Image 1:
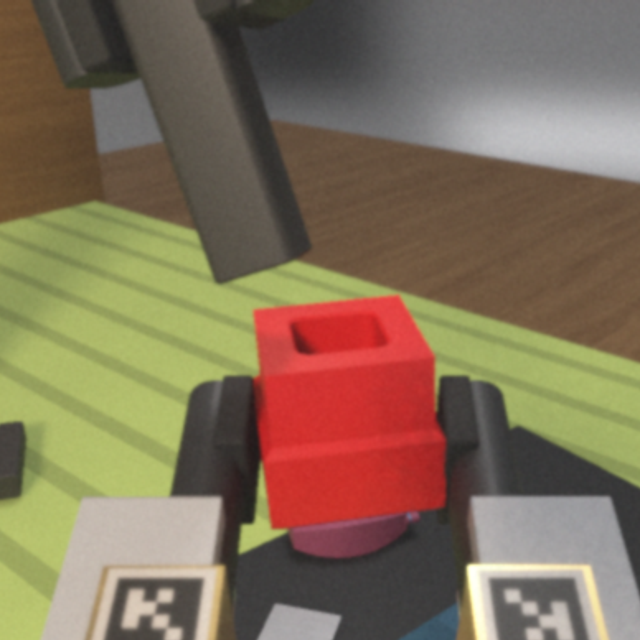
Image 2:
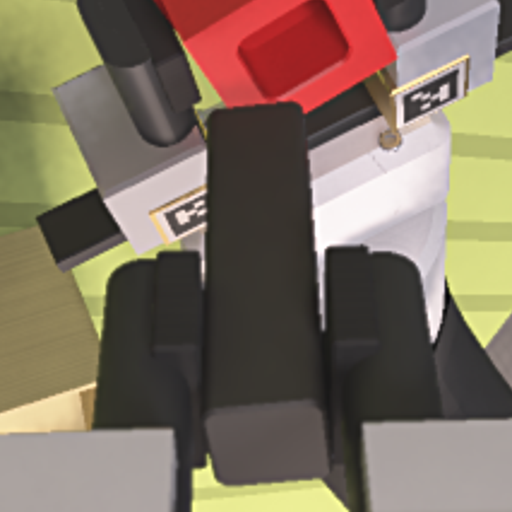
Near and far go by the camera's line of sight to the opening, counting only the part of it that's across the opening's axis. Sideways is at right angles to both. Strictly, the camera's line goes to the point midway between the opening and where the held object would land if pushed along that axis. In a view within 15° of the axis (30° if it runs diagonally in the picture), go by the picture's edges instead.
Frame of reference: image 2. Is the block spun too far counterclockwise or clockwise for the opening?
Clockwise
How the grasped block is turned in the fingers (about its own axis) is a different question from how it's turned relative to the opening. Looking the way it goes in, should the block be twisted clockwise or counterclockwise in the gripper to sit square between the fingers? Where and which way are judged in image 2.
It should be twisted clockwise in the gripper.
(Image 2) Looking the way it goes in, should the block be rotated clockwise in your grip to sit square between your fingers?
Yes
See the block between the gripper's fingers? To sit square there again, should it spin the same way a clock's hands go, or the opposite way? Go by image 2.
It should spin the same way as a clock's hands, by 5°.
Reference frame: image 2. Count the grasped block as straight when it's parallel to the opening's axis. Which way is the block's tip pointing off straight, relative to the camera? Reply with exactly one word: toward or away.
away
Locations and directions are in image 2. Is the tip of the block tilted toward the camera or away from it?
away
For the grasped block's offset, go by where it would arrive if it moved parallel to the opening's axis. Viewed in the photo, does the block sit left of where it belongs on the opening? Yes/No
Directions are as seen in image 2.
Yes
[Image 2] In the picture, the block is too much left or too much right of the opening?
Too much left
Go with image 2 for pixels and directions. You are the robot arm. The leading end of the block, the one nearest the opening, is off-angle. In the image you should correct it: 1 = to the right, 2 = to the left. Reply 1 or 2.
2
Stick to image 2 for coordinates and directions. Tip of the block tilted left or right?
Right
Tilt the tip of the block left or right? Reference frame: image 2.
Left
